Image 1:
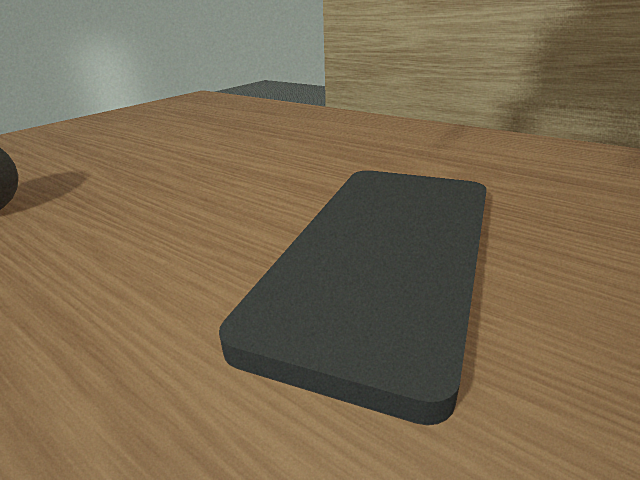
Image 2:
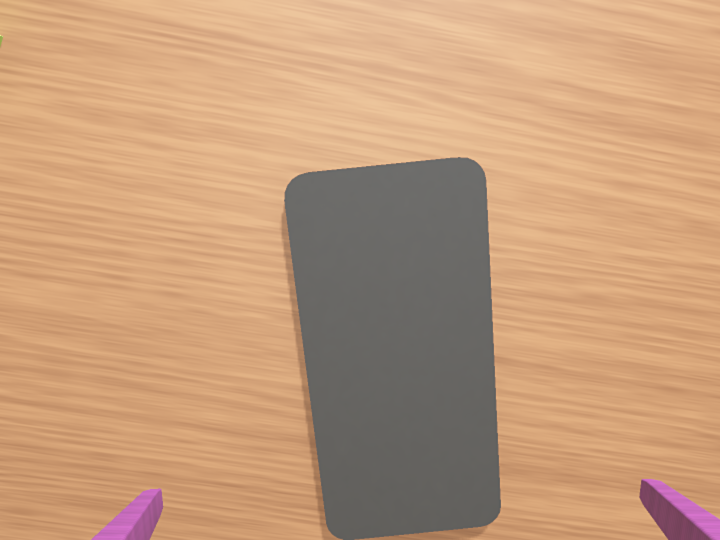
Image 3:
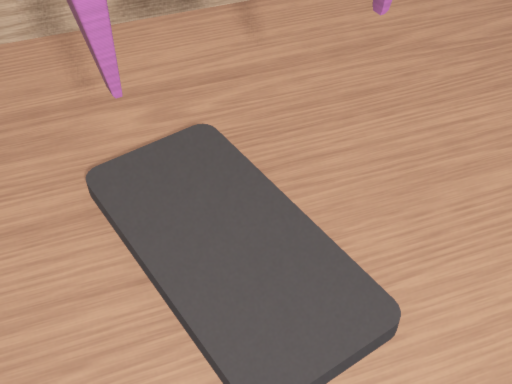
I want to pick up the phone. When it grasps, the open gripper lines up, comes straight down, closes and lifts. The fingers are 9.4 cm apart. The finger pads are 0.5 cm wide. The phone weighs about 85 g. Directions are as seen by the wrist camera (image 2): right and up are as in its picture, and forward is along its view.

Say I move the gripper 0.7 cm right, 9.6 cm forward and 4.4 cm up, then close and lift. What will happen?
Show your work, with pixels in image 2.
Open fingertips: (277, 269) and (521, 267)
Their height above the table: 0.6 cm
Way in: clear.
The fingers overlap it by 0.3 cm from their tips.
Width at the pads: 7.4 cm
Once gripped, the pads press on it head-on.
Weight: about 85 g
Center of mass: (399, 359), 3.8 cm horizontally from the middle of where it's gripped
The pads can hold that.
Answer: It's held firmly, and lifts cleanly.

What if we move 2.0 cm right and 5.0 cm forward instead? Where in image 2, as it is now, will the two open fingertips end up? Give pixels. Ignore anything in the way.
(295, 421) and (613, 415)

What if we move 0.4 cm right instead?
(180, 498) and (658, 488)
